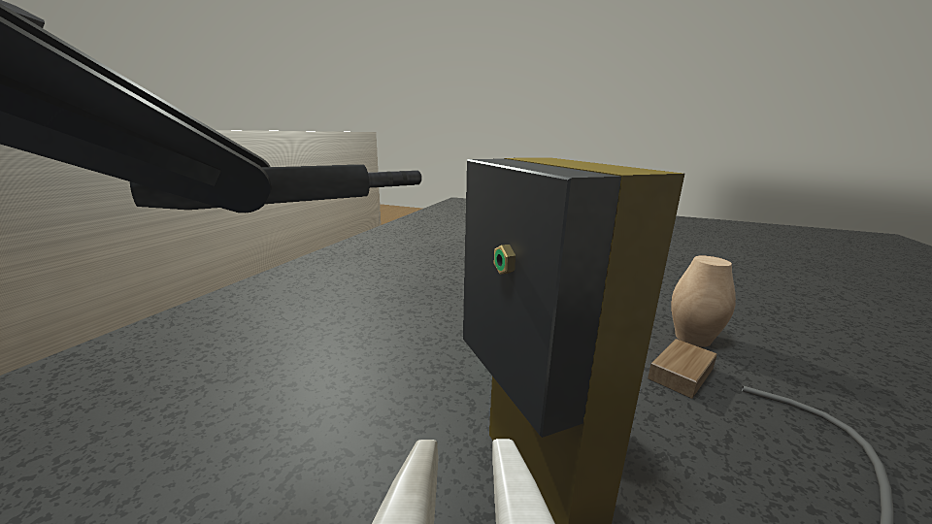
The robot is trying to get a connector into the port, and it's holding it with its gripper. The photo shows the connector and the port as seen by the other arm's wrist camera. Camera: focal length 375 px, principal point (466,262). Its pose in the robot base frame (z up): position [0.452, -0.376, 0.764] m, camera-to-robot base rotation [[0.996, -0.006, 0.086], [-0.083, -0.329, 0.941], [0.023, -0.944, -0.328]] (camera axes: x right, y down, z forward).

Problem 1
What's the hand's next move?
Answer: Swing the connector's rear end 3° toward the top of the picture and 9° further from the camera, pivoting on its tip. Shift the connector 25 mm toward the bottom of the picture and 15 mm further from the camera. Then slide it straight in.
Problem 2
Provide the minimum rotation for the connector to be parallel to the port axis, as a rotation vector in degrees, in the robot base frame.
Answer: [0, 0, -9]
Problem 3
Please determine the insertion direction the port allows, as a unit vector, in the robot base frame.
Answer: [0.95, 0.32, 0.00]
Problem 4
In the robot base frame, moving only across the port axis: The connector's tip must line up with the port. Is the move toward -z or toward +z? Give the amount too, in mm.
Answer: 27 mm -z
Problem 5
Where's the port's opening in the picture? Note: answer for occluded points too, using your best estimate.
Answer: (499,260)
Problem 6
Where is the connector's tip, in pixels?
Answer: (419,177)
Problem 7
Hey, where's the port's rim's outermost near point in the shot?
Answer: (502,260)
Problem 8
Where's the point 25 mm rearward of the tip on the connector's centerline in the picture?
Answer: (313,183)
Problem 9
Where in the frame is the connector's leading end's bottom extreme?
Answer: (420,182)
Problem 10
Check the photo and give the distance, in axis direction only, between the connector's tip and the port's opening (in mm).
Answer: 28
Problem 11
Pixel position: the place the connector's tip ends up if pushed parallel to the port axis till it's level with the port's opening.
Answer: (518,174)
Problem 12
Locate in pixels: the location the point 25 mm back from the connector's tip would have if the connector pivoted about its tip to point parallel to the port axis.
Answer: (310,180)
